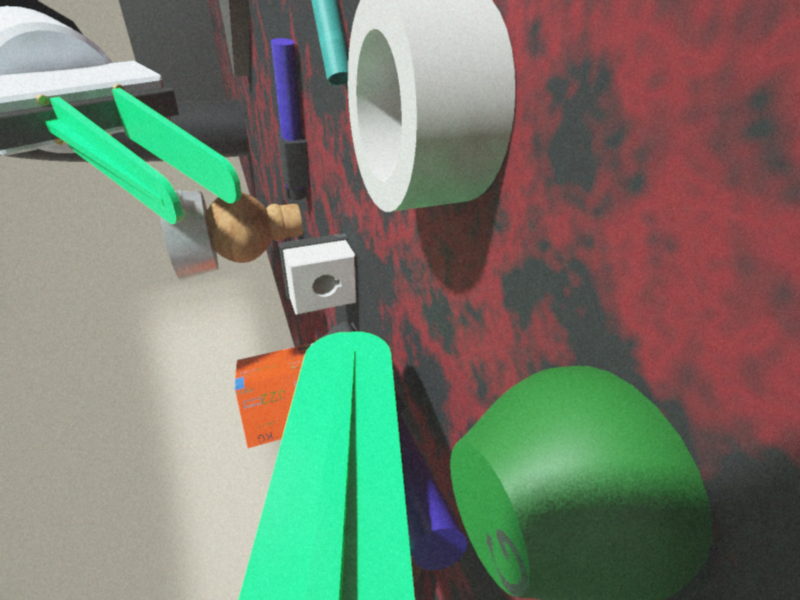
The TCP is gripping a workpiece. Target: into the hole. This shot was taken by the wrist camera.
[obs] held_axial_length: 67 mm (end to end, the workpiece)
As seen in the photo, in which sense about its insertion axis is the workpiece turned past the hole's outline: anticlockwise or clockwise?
anticlockwise
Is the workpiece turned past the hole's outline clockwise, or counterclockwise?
counterclockwise
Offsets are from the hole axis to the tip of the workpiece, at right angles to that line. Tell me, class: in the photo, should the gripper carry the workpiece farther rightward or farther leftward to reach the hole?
It should carry it farther rightward.
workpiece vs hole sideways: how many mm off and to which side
2 mm, left
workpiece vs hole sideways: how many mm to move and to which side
2 mm, right
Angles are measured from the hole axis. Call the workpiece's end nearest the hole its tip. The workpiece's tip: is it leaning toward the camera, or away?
away
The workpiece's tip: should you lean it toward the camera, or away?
toward
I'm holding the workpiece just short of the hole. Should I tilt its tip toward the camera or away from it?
Toward the camera.
